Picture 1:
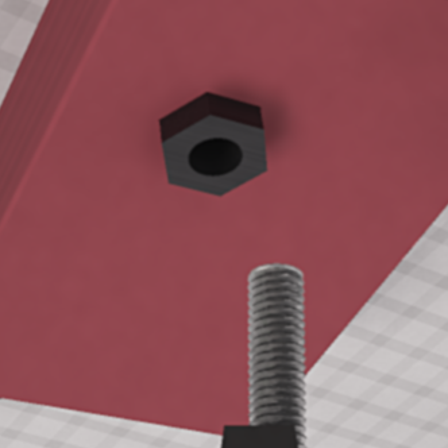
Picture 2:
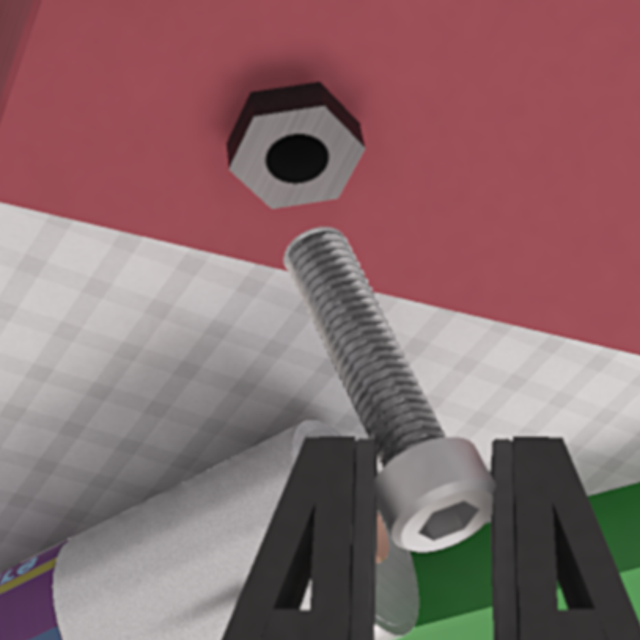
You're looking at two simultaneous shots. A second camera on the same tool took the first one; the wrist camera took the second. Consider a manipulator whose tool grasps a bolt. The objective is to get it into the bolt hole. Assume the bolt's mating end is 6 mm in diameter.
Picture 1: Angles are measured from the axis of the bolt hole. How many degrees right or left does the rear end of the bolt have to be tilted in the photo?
7° right.
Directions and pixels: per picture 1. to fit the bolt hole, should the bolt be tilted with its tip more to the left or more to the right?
left
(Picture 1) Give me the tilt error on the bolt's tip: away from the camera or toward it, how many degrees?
Toward the camera, 13°
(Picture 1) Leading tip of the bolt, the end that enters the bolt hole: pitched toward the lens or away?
Toward the lens
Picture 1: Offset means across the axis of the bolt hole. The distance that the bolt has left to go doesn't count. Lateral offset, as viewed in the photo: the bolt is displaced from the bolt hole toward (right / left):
Right
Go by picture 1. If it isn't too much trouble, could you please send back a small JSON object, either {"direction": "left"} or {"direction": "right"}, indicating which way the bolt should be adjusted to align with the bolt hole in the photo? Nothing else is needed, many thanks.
{"direction": "left"}
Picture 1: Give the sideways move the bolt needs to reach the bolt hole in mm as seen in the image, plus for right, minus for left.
-4.7 mm
